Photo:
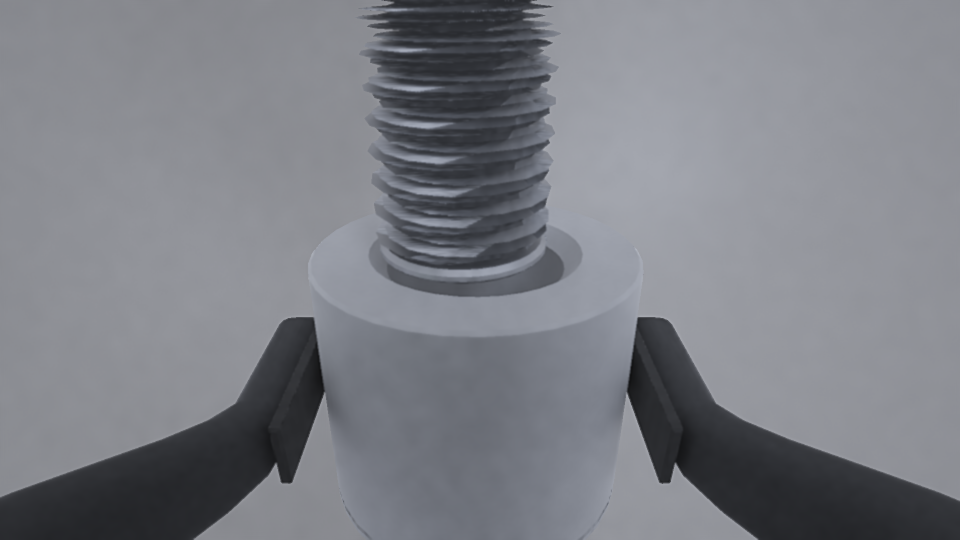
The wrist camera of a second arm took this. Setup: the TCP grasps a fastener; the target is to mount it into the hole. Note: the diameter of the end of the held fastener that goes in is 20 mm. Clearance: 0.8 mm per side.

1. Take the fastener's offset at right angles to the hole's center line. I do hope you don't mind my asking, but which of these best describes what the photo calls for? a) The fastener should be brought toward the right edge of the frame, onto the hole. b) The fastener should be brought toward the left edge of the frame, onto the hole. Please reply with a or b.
a

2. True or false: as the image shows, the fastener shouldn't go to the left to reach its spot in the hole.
True

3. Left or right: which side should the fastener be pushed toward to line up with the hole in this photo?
right

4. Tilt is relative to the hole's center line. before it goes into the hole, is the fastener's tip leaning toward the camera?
no

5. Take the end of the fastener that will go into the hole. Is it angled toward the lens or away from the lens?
Away from the lens

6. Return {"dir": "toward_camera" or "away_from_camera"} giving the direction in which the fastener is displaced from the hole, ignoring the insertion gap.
{"dir": "toward_camera"}

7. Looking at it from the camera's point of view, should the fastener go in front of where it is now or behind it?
behind
